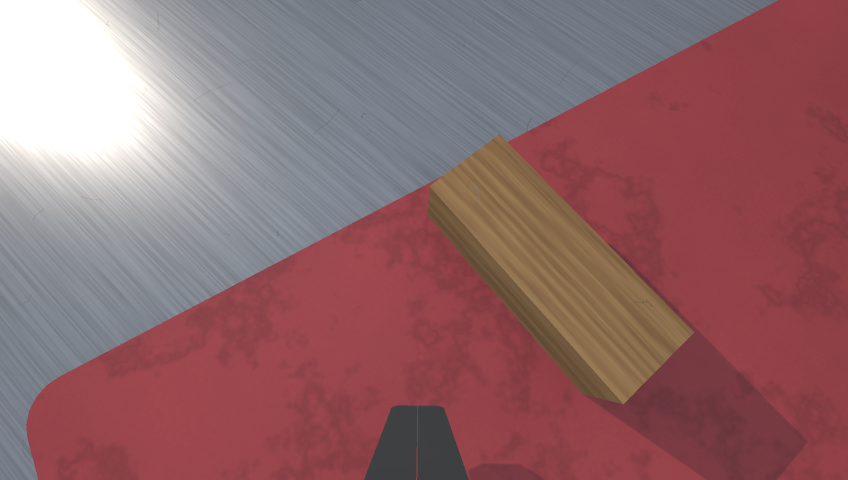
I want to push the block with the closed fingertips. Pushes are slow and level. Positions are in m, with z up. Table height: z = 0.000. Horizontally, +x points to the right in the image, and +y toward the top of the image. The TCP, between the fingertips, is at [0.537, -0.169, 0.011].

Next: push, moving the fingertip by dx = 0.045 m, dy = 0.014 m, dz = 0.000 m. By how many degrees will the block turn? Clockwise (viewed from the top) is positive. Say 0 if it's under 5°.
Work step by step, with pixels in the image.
The push goes from [417, 414] to [600, 351].
In the image, it goes mostly right.
The center of mass is at [541, 265].
The push's line passes below the center of mass.
Pushing right, below the center of mass, turns it counterclockwise.
Answer: -19

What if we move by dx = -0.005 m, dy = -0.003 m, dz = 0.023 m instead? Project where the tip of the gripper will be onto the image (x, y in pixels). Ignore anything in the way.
[386, 451]

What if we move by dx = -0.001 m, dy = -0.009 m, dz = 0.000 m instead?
[414, 457]

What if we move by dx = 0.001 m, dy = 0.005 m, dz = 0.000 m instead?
[422, 392]

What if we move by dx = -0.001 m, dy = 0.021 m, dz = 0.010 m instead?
[412, 319]

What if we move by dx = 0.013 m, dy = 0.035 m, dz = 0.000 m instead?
[468, 268]
